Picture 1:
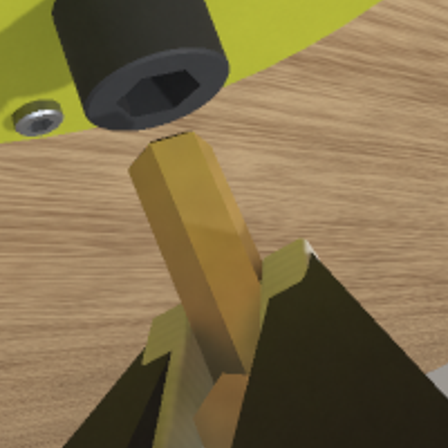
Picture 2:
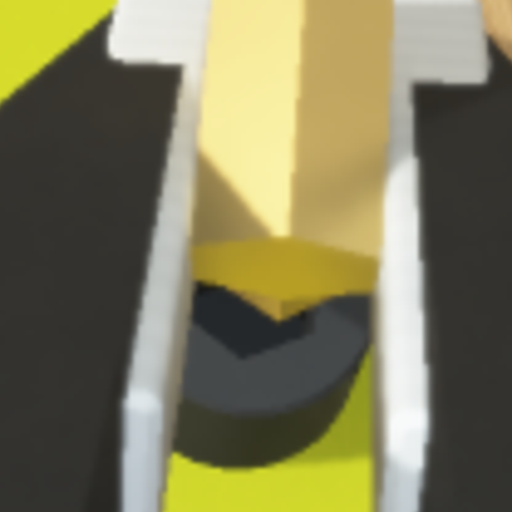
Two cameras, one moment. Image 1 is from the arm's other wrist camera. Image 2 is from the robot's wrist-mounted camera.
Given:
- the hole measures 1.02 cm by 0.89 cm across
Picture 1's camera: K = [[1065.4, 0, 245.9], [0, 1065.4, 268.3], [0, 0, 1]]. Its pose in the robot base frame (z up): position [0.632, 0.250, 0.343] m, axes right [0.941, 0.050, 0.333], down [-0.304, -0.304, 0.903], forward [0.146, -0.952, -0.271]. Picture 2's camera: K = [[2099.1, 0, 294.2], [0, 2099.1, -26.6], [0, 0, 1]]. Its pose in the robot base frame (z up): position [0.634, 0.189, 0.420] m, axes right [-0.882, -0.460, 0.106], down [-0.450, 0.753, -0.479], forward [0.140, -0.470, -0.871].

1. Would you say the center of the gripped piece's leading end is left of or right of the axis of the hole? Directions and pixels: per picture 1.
left

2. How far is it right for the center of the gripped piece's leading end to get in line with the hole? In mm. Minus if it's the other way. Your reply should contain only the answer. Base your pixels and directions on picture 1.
1.3

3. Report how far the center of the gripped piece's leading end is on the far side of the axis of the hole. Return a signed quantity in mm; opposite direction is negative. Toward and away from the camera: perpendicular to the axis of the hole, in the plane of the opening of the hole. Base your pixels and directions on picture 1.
0.6

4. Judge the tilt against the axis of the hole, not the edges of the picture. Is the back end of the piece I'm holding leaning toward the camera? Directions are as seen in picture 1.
Yes.

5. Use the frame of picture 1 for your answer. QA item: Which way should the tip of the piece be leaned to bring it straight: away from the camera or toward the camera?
The tip should be leaned 5° toward the camera.

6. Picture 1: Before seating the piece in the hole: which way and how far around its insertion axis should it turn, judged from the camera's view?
clockwise 4°

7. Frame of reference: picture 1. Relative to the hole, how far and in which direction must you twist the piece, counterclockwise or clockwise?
Twist it 4° clockwise.

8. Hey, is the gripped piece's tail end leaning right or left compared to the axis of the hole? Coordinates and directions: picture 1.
right

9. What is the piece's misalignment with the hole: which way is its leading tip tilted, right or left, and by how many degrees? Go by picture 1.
Left, 3 degrees
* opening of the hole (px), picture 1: [158, 94]
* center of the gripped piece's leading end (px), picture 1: [168, 153]
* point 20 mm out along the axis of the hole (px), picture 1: [216, 252]
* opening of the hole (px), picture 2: [252, 286]
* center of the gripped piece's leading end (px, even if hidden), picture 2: [284, 247]
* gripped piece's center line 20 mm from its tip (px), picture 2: [292, 135]
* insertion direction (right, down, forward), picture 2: [-0.11, 0.48, 0.87]
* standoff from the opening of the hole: 7.0 mm
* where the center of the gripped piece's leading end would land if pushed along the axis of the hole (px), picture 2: [273, 286]
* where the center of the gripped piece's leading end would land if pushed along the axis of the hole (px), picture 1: [148, 100]
